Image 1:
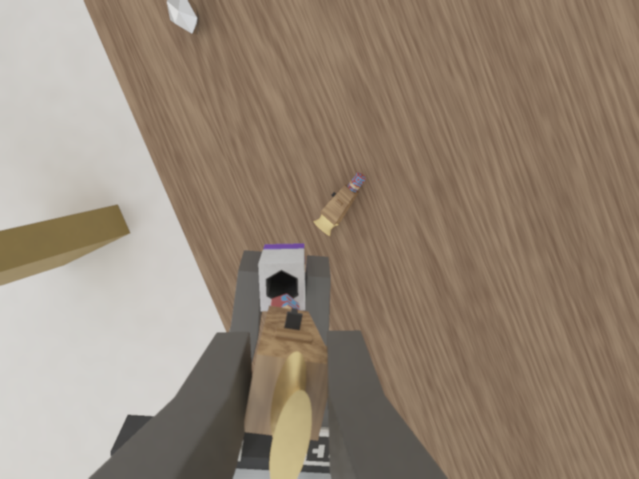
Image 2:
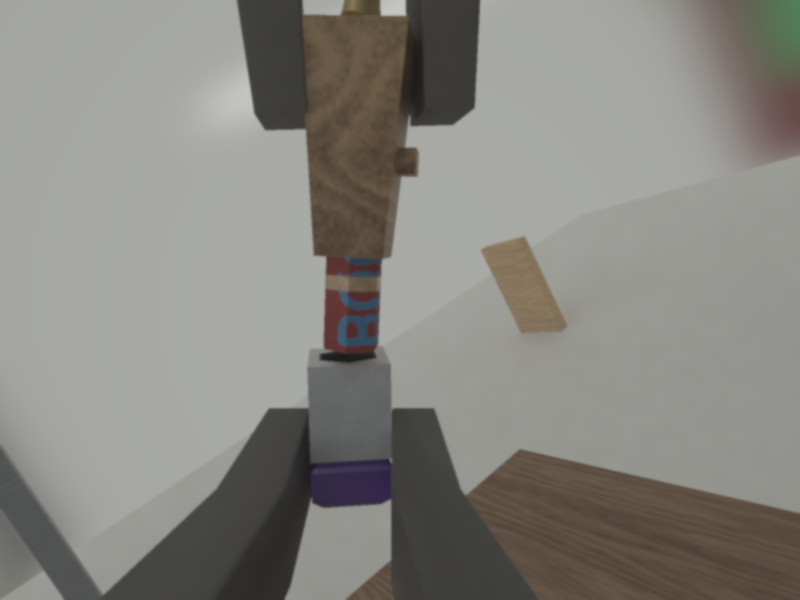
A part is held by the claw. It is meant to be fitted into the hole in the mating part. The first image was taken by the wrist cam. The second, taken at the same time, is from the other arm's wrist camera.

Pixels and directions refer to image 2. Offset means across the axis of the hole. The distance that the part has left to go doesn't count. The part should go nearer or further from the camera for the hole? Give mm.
Further, 5 mm.
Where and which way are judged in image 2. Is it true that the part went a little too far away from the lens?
No
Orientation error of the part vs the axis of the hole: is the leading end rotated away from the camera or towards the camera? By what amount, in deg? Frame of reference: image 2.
1° towards
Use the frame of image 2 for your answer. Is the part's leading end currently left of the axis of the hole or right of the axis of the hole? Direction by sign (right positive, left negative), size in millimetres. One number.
1
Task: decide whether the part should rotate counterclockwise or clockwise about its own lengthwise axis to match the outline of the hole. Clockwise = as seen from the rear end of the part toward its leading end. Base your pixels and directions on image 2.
Counterclockwise
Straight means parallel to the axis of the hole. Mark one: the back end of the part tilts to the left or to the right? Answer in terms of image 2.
right
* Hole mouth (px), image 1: (282, 287)
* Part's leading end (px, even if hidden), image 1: (283, 308)
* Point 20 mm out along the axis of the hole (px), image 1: (278, 314)
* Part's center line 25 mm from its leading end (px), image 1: (285, 346)
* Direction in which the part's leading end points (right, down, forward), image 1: [-0.08, -0.24, 0.97]
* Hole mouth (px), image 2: (347, 355)
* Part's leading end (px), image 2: (351, 348)
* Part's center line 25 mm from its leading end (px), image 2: (357, 188)
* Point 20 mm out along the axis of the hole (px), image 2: (344, 235)
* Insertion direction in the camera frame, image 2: [0.02, 0.99, 0.13]
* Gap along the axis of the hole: 2 mm
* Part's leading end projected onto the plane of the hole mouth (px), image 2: (351, 362)
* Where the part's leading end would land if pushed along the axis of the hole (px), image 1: (284, 305)
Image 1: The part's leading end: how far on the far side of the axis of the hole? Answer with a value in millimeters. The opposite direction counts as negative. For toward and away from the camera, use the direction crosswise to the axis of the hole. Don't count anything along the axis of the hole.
5
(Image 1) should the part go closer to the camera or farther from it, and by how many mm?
closer to the camera, 5 mm
